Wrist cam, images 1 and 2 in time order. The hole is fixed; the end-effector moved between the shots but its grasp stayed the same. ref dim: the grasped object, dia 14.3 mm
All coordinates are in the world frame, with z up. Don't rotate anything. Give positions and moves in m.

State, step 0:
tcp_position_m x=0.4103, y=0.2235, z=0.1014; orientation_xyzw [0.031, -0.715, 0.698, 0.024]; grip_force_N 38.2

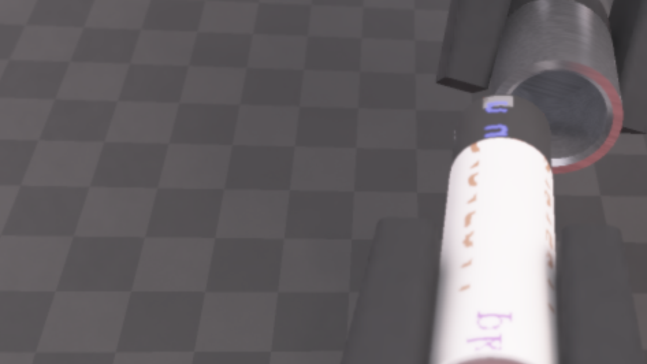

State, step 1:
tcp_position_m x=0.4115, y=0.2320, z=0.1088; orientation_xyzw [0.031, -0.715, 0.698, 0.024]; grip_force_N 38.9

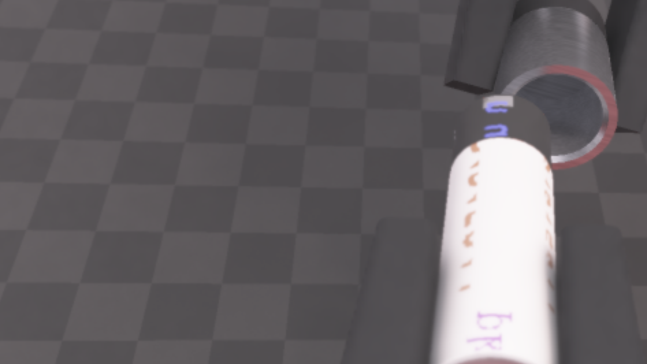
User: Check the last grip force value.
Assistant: 38.9 N
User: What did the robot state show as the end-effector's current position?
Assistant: x=0.4115, y=0.2320, z=0.1088
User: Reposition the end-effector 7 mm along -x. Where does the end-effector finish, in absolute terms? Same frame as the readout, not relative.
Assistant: x=0.4045, y=0.2320, z=0.1088
